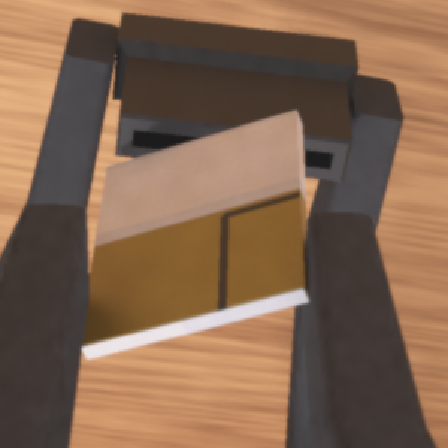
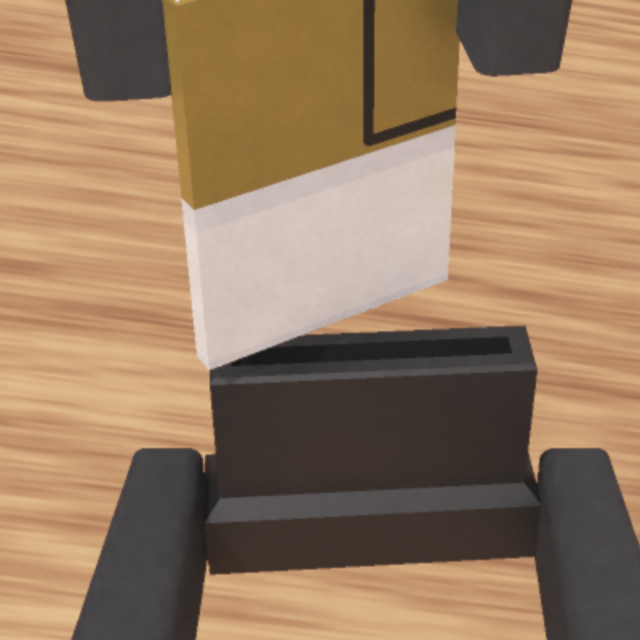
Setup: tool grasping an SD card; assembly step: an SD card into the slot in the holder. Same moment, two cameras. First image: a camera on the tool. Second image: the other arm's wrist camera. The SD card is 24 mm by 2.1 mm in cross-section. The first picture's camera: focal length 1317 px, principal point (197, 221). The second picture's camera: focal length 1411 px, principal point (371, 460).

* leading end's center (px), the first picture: (202, 144)
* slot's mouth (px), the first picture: (232, 149)
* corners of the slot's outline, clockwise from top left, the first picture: (133, 129), (334, 153), (330, 169), (131, 146)
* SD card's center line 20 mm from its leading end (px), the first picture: (196, 249)
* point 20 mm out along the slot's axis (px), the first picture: (230, 253)
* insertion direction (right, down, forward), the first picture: [0.03, -0.60, 0.80]
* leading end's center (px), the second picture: (326, 318)
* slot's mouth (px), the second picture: (371, 351)
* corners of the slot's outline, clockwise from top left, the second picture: (231, 348), (508, 336), (512, 353), (231, 366)
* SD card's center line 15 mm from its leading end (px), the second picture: (323, 167)
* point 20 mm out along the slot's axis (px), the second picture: (374, 147)
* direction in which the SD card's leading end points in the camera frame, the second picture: [-0.01, 0.73, 0.68]
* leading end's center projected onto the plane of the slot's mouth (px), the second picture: (326, 340)
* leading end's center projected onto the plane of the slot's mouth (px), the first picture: (203, 133)

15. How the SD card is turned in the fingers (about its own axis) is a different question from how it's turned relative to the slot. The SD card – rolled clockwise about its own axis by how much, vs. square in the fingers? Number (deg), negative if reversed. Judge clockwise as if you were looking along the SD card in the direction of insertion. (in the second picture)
-22

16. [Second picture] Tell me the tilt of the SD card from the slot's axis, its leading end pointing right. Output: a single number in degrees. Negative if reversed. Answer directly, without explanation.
0

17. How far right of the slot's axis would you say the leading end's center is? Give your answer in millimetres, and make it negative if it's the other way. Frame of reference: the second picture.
-3.9

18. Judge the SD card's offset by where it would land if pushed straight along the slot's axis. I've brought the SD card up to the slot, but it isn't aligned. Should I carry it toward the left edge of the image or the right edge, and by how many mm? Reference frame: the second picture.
The right edge, 3.9 mm

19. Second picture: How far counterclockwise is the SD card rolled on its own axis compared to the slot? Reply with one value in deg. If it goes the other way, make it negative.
28

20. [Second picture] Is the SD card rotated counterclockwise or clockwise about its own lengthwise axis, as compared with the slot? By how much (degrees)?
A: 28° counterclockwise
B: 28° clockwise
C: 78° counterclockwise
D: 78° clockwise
A

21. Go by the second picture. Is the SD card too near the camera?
No

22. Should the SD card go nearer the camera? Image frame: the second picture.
Yes

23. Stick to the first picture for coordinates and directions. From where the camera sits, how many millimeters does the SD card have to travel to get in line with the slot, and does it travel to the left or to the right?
3.6 mm, to the right

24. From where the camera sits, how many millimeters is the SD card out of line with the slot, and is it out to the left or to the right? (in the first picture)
3.6 mm, to the left
